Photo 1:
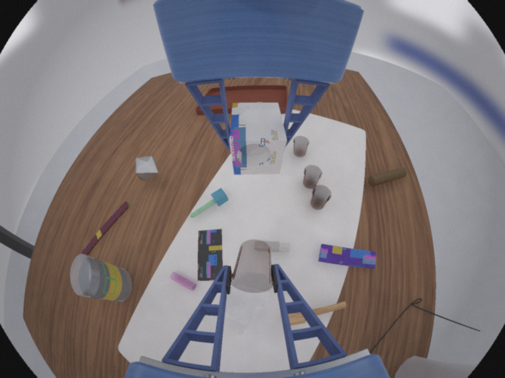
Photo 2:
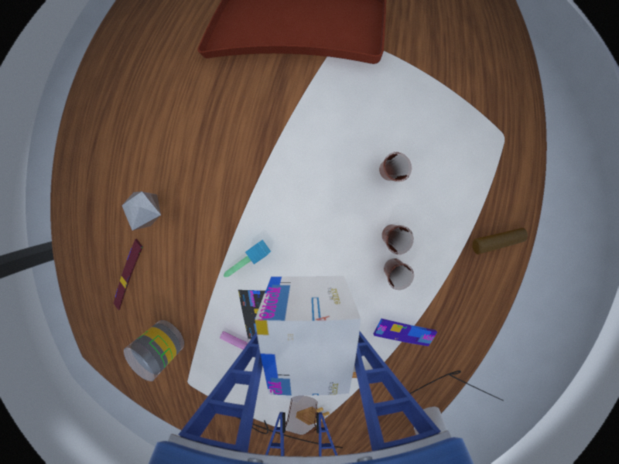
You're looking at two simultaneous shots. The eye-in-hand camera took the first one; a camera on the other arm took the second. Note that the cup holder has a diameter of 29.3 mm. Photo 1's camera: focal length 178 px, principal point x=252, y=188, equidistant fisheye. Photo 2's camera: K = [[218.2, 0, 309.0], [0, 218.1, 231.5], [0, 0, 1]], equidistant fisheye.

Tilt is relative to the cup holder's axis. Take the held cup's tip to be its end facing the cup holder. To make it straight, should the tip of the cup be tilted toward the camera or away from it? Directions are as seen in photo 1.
The tip should be tilted 31.1° toward the camera.
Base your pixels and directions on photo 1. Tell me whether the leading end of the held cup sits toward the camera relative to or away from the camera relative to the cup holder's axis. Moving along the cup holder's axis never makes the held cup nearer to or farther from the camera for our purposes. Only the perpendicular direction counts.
Away
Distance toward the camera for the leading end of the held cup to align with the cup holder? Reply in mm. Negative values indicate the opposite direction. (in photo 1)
26
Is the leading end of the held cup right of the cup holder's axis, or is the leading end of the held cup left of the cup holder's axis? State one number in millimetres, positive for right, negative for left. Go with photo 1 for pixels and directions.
-2
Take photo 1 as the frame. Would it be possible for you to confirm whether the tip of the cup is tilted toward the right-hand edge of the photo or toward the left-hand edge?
It is tilted toward the right-hand edge.
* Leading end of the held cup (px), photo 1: x=255, y=250
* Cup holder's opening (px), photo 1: x=254, y=155
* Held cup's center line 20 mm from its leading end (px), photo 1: x=252, y=270
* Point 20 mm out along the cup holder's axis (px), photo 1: x=255, y=175
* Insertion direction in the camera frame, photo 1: [-0.03, -0.87, 0.50]
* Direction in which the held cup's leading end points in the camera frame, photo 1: [0.10, -0.49, 0.87]
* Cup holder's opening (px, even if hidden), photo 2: x=303, y=373
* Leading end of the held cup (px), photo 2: x=304, y=400
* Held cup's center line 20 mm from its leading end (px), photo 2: x=301, y=418
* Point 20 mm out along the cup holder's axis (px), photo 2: x=304, y=391
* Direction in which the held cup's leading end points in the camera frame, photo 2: [0.11, -0.94, 0.32]
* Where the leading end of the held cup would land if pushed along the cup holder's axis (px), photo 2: x=302, y=346
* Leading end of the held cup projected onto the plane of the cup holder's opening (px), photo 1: x=252, y=173
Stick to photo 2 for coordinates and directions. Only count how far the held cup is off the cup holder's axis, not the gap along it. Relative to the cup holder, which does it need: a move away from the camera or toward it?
toward
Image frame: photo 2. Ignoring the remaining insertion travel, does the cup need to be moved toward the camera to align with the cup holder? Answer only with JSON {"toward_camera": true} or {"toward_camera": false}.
{"toward_camera": true}
